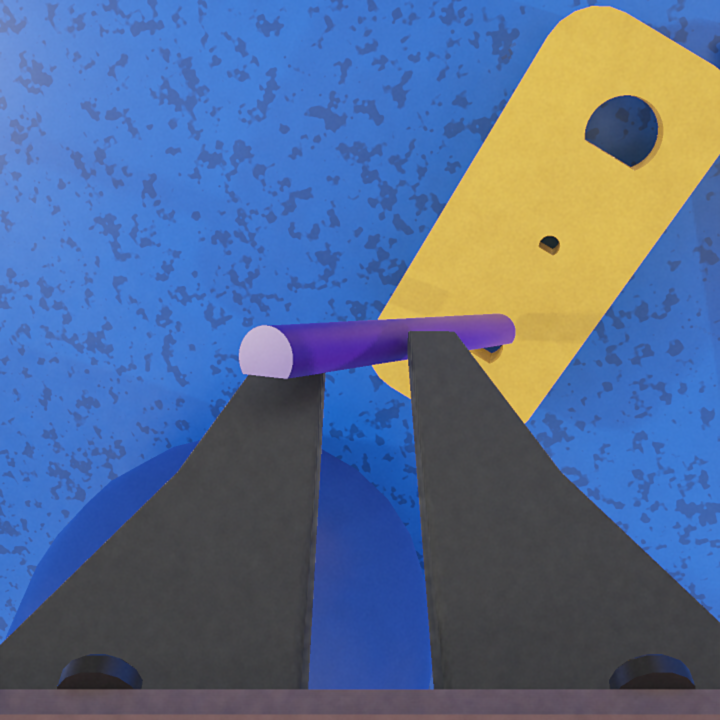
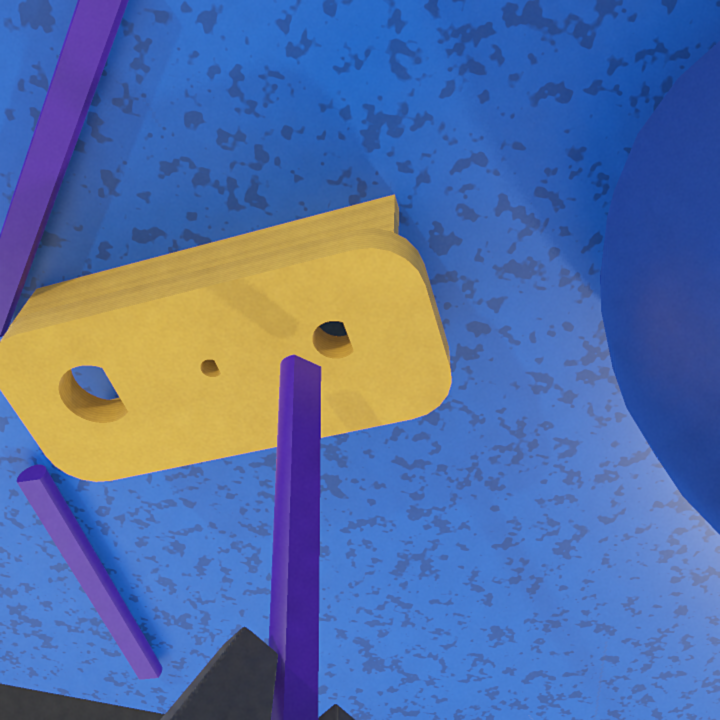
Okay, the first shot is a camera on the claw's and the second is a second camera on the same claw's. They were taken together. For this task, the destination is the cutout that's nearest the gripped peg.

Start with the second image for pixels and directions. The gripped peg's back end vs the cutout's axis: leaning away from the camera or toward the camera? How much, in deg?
20° away
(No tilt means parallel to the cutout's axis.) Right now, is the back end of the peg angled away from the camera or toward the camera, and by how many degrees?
Away from the camera, 20 degrees
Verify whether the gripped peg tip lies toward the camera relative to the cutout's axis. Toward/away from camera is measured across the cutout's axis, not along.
no
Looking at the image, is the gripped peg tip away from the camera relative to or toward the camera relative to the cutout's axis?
away
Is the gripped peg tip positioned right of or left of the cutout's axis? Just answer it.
left
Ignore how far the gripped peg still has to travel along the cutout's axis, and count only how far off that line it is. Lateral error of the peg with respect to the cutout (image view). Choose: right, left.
Left
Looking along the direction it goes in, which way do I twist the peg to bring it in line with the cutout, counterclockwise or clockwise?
Twist it 32° clockwise.
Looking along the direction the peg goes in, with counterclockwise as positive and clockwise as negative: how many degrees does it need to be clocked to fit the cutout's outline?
-32°
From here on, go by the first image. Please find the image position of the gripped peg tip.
[497, 331]
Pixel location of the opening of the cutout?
[482, 345]
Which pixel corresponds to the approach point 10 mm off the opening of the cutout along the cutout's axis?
[479, 360]
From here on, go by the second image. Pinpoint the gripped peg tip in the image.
[300, 365]
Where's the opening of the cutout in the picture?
[335, 339]
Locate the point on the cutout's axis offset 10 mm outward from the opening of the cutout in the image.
[330, 373]
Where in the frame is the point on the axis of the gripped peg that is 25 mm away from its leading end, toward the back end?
[297, 498]
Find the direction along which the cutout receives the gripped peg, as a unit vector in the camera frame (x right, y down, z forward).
[0.05, -0.58, 0.81]
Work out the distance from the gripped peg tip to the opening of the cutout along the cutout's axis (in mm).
6
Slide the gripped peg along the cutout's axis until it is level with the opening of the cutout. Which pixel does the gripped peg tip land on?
[304, 345]
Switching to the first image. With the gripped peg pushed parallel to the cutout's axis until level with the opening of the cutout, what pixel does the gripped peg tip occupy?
[499, 323]
